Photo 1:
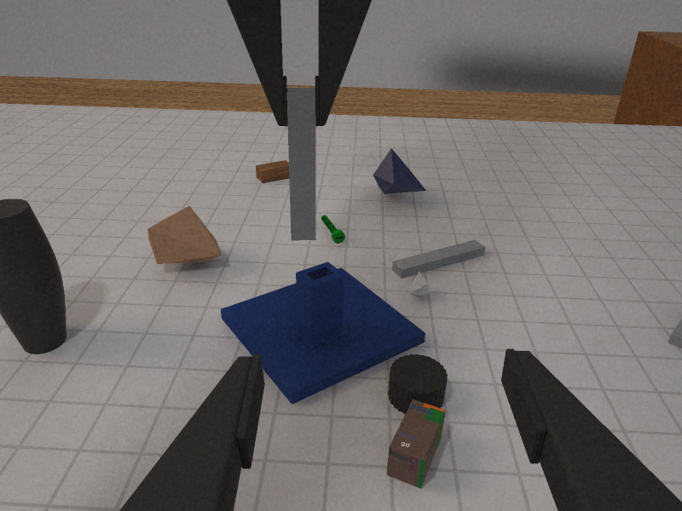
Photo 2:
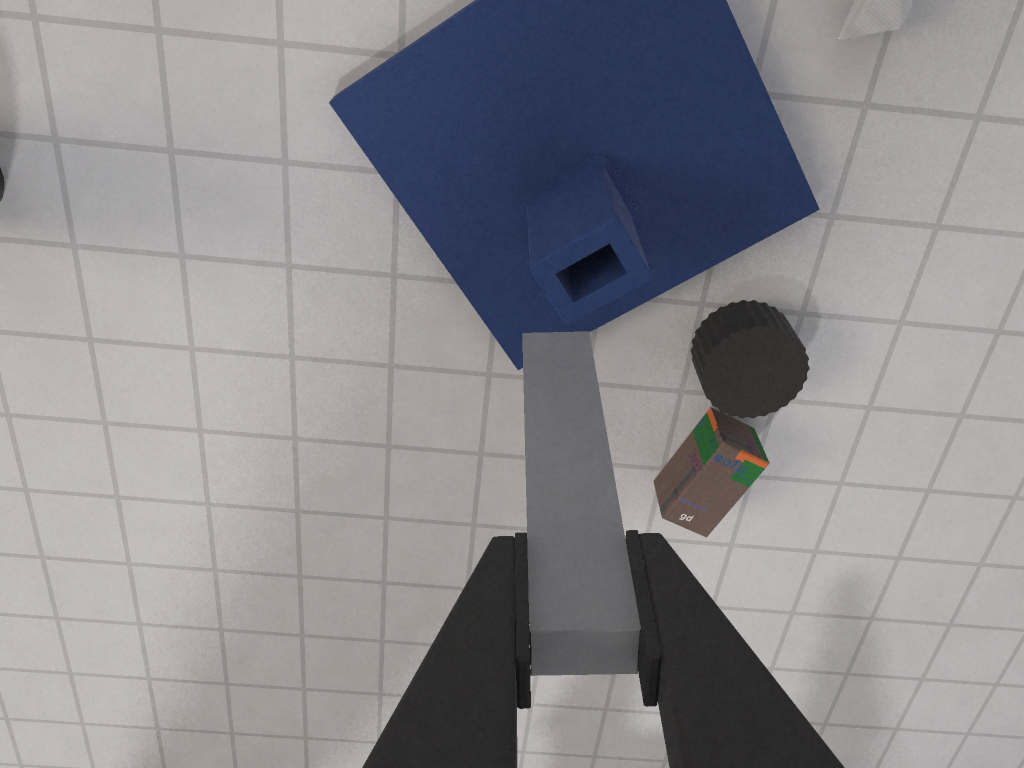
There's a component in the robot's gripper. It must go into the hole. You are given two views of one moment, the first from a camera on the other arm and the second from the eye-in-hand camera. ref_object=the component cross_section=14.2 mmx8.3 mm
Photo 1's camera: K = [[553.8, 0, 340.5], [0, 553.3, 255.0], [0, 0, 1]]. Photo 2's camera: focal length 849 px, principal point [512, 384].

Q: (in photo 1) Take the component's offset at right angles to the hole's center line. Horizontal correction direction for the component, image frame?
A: right

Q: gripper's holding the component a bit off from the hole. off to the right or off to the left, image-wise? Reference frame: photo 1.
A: to the left

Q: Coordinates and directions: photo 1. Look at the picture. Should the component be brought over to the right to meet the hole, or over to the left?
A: right

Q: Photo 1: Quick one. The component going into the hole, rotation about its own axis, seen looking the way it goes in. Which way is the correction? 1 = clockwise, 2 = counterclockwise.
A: 2

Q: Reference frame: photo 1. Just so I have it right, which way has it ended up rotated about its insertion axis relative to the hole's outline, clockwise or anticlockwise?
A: Clockwise

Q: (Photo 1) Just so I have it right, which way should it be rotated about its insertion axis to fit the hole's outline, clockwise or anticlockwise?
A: Anticlockwise

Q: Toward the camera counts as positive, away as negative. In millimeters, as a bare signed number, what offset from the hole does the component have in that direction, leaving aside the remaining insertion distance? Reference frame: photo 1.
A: 5.3
